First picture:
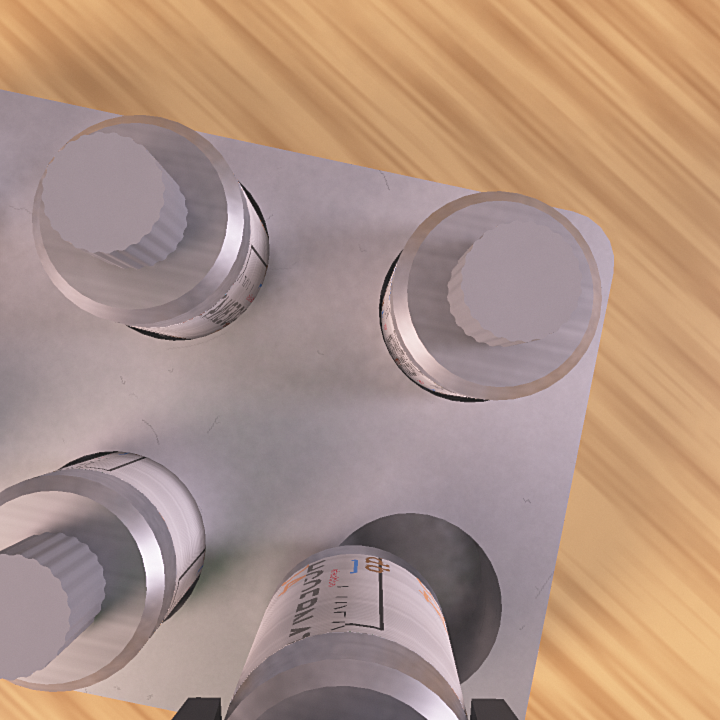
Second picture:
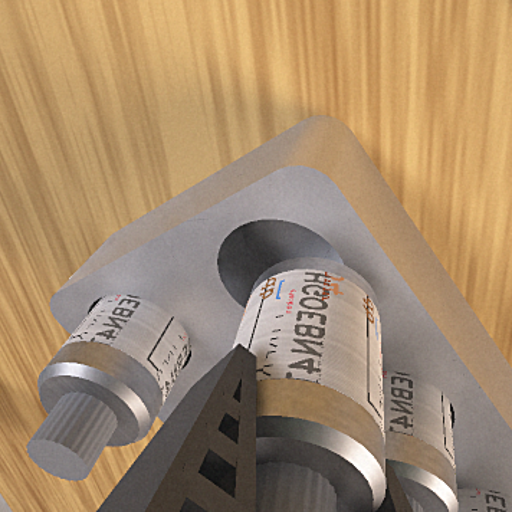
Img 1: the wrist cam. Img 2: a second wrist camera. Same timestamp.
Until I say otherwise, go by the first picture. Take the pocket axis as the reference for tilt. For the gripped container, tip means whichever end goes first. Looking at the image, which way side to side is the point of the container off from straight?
Right
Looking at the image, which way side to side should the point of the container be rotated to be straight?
Left
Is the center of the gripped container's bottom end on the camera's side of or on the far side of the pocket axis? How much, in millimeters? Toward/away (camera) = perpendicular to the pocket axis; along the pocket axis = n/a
Far side, 1.5 mm
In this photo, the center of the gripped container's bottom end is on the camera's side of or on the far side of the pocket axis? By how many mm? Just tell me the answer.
Far side, 1.5 mm
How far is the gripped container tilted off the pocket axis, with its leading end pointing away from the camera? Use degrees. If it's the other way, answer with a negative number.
-4
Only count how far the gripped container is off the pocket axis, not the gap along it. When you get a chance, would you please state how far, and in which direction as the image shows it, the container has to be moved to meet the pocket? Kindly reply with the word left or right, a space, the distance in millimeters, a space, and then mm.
right 10.3 mm
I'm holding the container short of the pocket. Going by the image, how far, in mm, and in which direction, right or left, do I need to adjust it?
10.3 mm, right
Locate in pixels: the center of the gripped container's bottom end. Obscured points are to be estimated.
(354, 629)
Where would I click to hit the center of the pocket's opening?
(409, 606)
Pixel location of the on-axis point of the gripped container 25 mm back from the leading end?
(349, 711)
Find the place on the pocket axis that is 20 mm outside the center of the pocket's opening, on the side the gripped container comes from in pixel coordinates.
(421, 651)
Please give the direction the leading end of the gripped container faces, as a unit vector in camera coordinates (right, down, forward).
[0.02, -0.05, 1.00]
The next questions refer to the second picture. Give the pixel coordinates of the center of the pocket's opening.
(280, 275)
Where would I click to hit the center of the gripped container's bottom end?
(314, 304)
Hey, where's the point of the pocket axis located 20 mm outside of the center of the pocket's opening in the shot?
(258, 337)
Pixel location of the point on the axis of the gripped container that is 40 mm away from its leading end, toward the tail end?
(290, 471)
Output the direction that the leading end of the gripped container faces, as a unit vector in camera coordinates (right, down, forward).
[0.12, -0.44, 0.89]
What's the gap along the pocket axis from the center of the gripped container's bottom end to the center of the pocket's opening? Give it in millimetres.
3.4 mm
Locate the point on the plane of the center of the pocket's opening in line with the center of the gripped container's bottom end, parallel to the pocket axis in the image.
(317, 294)
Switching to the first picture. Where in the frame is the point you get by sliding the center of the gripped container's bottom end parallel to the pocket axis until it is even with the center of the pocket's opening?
(354, 622)
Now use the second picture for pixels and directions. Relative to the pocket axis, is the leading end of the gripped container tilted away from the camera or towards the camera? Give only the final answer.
Away
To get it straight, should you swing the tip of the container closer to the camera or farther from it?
closer
